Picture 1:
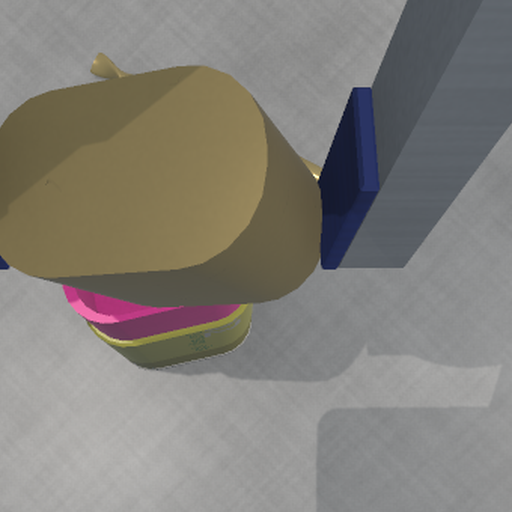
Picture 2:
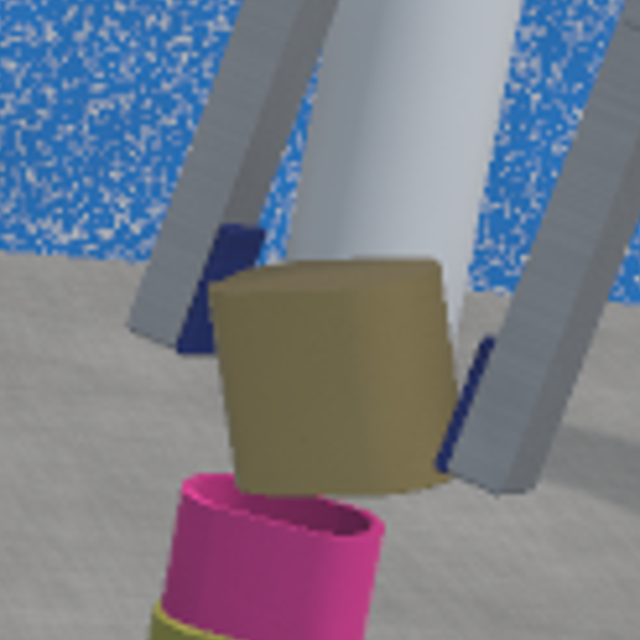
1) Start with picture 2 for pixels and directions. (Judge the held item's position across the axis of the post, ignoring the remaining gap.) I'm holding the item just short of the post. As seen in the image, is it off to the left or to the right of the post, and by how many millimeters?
To the right, 10.1 mm
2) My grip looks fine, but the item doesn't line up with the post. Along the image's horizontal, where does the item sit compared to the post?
To the right of it.
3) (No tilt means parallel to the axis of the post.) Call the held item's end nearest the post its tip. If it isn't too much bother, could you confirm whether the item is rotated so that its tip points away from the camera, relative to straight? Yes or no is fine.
No
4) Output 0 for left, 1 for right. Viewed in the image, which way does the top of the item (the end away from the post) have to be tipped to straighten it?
1
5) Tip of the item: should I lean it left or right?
Left.
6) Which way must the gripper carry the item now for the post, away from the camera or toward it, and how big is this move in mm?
Away from the camera, 2.1 mm.
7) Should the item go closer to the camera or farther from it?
Farther
